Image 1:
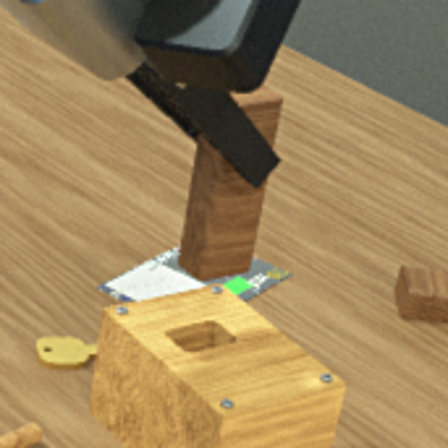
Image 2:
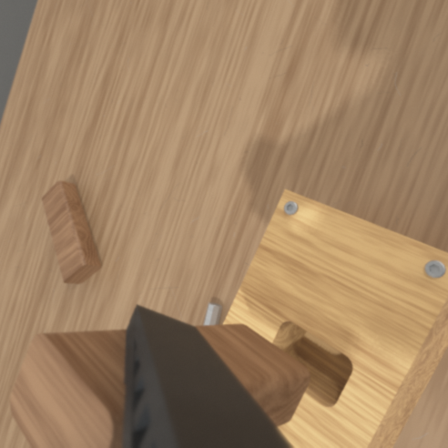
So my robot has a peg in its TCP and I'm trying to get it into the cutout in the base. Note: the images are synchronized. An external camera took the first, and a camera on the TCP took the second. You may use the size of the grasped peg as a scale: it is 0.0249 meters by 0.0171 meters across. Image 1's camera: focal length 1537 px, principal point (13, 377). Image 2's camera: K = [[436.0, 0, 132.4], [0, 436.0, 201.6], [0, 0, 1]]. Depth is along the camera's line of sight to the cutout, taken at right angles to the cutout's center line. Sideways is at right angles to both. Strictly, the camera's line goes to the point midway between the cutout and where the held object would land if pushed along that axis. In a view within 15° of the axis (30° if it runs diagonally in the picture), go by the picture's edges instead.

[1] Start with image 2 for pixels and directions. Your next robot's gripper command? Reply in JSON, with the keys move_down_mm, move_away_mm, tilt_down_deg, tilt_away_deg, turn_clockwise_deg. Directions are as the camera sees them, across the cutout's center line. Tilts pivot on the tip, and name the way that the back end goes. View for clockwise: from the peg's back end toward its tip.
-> {"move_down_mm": 0.2, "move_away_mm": 0.1, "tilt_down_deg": 0, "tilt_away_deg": 0, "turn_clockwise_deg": 0}
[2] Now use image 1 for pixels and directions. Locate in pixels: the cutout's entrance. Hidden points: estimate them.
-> (200, 336)
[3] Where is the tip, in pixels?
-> (213, 266)
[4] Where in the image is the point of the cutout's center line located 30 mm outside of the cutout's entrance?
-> (212, 269)
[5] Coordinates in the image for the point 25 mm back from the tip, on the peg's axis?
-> (224, 207)
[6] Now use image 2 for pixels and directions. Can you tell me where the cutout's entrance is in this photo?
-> (306, 362)
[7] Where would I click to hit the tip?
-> (260, 370)
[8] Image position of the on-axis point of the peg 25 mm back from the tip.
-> (209, 381)
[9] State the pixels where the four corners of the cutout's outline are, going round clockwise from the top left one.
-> (284, 317), (357, 362), (331, 412), (263, 361)
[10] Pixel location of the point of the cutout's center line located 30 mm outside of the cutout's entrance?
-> (262, 371)
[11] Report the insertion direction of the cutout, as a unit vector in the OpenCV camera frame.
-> [0.69, 0.17, 0.70]
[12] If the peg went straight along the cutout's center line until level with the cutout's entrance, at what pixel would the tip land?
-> (306, 361)
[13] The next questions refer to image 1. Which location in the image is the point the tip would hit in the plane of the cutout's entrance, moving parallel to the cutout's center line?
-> (200, 336)
